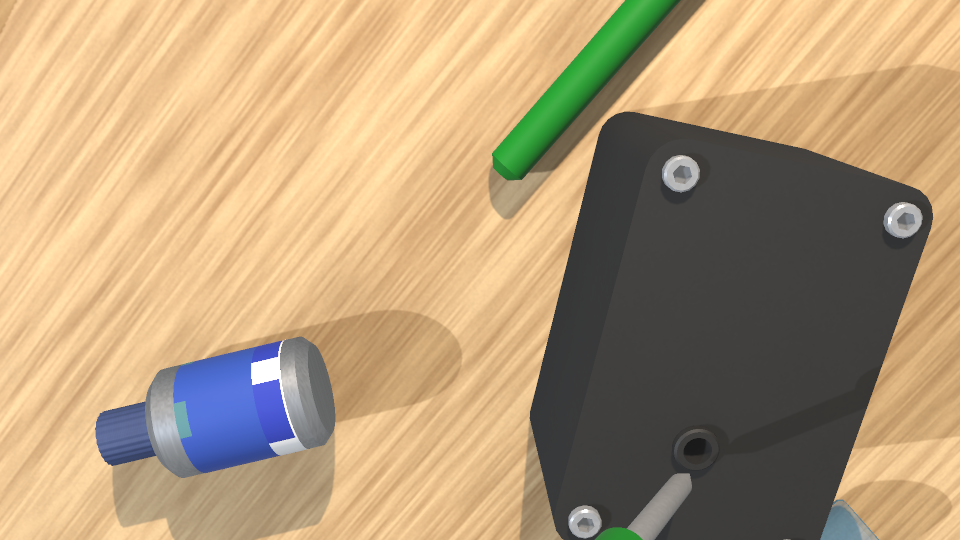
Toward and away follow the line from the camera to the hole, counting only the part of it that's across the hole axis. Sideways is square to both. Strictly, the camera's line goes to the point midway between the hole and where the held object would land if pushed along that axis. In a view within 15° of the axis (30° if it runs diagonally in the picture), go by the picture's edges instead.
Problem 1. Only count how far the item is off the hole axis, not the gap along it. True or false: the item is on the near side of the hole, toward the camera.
False
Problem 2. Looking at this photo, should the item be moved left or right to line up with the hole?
It should be moved right.
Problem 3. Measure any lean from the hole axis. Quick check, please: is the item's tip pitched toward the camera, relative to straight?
No
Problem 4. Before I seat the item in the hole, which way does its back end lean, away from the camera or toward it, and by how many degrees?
Toward the camera, by 24 degrees.
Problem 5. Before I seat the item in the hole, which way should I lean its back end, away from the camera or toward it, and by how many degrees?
Away from the camera, by 24 degrees.
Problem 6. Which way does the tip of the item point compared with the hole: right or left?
Right
